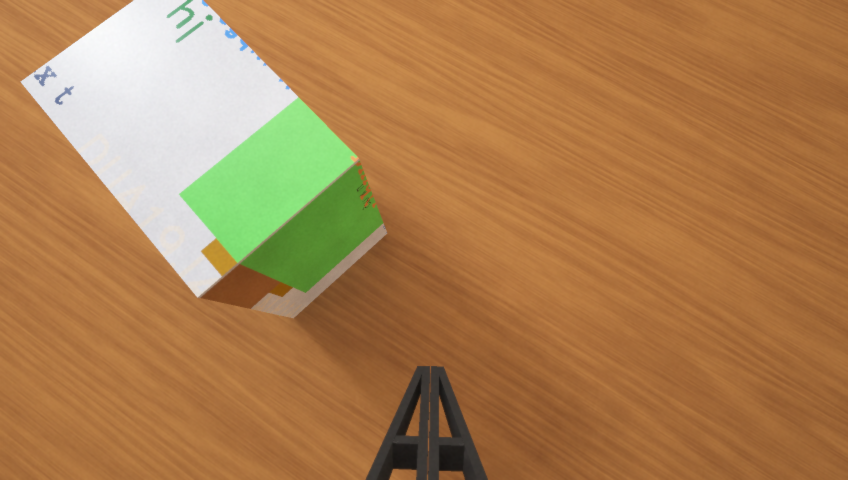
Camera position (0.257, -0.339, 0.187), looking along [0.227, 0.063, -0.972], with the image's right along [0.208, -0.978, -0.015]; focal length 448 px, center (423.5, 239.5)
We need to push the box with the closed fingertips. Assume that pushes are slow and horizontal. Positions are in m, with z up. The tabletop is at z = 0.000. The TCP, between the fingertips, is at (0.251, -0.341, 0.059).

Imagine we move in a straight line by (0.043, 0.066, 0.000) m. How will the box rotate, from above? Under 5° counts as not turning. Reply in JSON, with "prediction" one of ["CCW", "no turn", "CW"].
{"prediction": "no turn"}

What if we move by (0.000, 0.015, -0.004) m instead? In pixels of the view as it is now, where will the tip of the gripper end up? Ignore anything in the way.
(378, 362)

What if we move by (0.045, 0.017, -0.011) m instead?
(407, 220)

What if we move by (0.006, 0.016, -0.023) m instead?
(387, 342)

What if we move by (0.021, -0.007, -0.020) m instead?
(465, 310)
